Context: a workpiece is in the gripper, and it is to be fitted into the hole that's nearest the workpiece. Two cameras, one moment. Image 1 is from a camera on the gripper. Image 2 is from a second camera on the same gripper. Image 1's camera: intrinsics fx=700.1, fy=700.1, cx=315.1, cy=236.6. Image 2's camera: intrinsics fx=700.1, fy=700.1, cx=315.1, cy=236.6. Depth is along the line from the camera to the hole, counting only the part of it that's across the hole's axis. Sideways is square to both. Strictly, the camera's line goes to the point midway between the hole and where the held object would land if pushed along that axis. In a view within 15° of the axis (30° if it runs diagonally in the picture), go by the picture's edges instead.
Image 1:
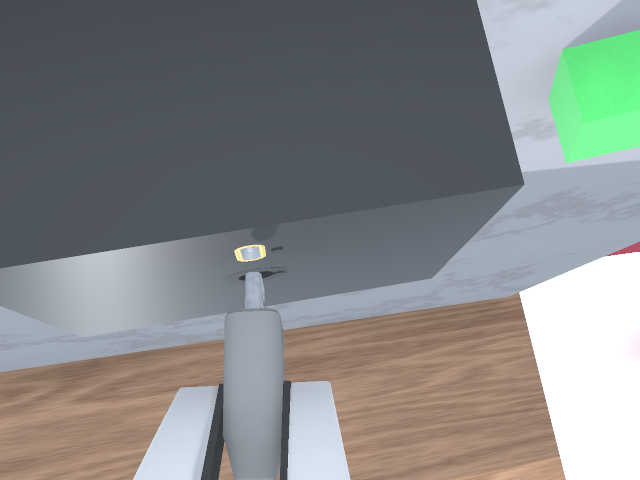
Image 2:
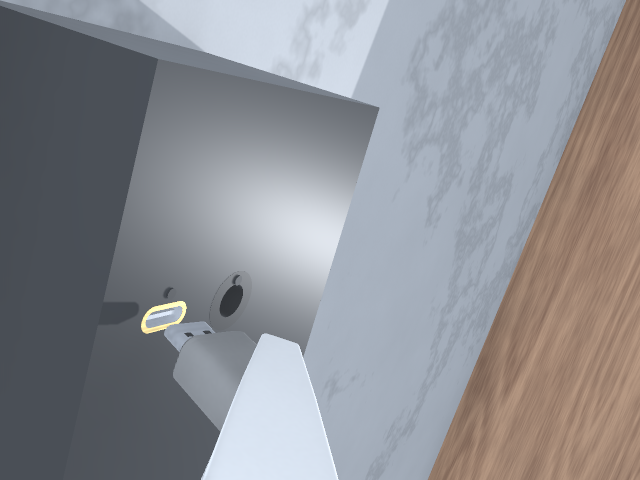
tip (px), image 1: [255, 281]
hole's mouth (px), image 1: [250, 253]
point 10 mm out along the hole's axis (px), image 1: [260, 314]
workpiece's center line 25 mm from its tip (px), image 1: [255, 441]
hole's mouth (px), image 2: [164, 316]
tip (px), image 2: [184, 328]
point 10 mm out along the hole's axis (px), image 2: [209, 342]
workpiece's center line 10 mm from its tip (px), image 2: [219, 364]
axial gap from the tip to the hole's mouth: 5 mm
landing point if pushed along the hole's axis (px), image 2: [164, 316]
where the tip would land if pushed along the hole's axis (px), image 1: [250, 253]
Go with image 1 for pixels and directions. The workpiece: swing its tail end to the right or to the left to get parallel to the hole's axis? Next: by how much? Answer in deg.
right, 8°
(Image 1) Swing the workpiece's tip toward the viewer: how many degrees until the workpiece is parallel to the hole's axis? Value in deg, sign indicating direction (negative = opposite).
13
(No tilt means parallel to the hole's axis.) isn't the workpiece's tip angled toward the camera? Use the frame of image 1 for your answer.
no
